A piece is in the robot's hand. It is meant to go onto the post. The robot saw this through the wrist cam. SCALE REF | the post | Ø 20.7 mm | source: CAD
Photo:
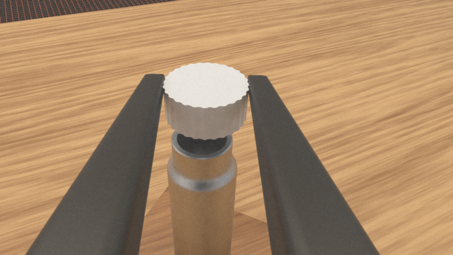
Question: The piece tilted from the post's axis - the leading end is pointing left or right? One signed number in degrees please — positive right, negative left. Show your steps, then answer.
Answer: Leading end at x=206, y=113
10 mm back along its center line: x=206, y=87
If it were straight, that would be at x=206, y=87
The difference has a component of 0.0 px right
At about 3.23 px/mm, that's 0.0 / 3.23 = 0.0 mm
Its tail end leans asin(0.0 / 10) = 0° that way
Answer: 0

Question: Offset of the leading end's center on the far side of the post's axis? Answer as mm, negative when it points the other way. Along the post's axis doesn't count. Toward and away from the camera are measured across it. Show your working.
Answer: Leading end at x=206, y=113, post at x=202, y=137
Gap along the axis ≈ 8.0 mm
Pushed straight on, it lands at x=206, y=132
Its miss has a component of 4.8 px away from the camera
Scale that way ≈ 1.89 px/mm
Offset = 4.8 / 1.89 = 2.5 mm
Answer: 2.5

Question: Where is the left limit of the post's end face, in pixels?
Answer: x=172, y=137

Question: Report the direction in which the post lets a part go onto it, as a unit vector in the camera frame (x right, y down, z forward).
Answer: [-0.04, 0.78, 0.62]

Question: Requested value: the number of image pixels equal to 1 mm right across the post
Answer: 3.0

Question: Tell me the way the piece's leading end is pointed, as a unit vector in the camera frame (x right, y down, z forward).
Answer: [-0.04, 0.78, 0.62]
